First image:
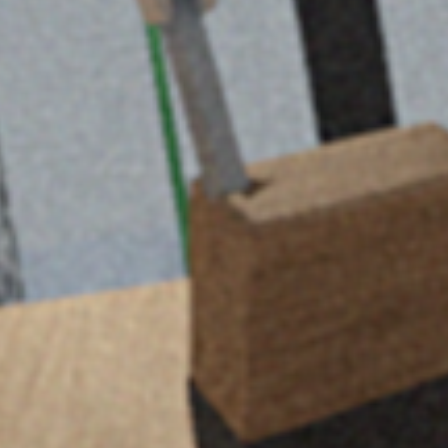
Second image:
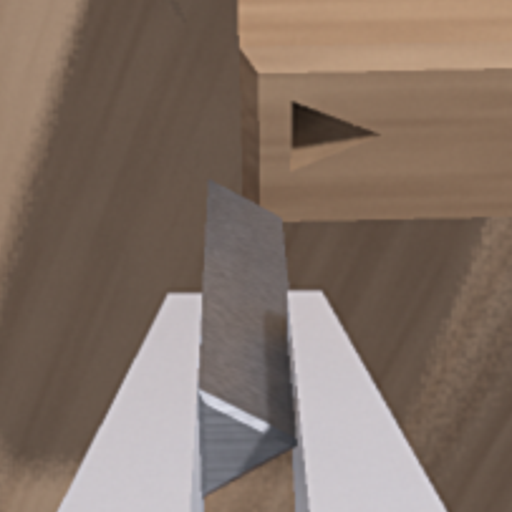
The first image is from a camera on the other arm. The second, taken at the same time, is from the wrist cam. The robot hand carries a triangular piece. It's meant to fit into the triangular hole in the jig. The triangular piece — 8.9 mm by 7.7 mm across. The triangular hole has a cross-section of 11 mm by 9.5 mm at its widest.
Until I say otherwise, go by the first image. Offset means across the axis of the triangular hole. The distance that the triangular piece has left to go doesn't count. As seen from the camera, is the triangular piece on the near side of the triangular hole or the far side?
near

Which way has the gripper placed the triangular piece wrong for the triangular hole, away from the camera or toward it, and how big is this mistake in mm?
Toward the camera, 11.7 mm.

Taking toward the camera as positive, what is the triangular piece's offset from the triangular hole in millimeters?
11.7 mm

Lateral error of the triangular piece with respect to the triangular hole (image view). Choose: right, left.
Left

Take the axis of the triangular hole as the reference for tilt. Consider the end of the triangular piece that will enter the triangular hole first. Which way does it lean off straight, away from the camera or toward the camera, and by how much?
Toward the camera, 31°

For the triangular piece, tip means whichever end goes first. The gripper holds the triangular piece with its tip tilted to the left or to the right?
The tip is tilted to the right.

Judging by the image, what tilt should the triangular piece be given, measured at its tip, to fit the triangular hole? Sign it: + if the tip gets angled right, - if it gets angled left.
-16°

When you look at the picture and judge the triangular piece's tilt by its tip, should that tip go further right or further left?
The tip should go further left.
